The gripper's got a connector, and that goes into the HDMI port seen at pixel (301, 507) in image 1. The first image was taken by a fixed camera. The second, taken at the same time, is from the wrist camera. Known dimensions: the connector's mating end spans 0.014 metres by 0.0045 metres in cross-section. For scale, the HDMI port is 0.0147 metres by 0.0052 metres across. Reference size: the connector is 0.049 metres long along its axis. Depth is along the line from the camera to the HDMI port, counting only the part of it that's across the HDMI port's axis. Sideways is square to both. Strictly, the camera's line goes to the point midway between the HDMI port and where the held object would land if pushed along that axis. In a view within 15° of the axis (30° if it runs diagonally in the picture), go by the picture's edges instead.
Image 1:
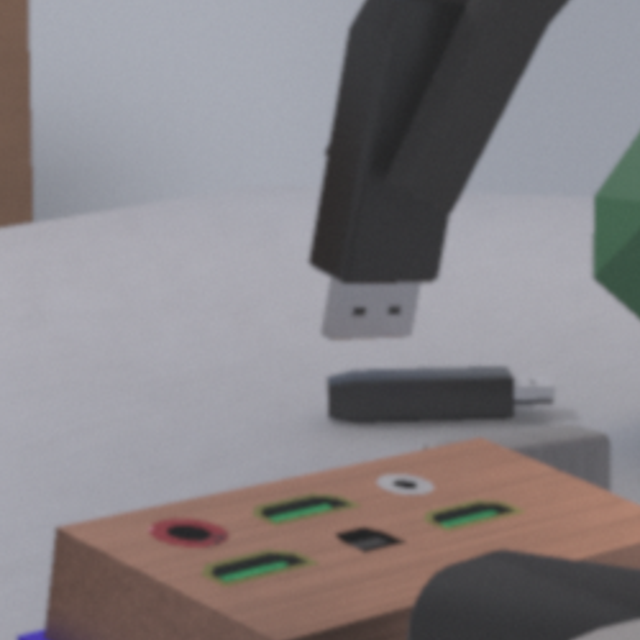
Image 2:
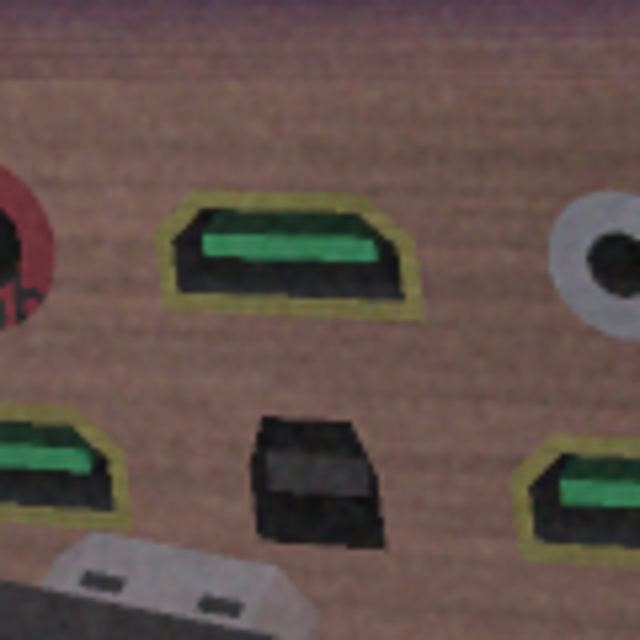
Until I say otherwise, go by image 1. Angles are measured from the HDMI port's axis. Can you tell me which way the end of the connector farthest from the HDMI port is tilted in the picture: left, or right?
Right
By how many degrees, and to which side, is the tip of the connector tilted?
2.3° to the left
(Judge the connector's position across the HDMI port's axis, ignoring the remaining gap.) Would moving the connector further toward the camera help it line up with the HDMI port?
No
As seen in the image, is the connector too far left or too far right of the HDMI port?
Too far right
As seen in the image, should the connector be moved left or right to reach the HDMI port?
Left
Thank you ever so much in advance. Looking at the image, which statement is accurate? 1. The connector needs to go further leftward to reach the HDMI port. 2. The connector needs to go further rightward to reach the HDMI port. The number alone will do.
1
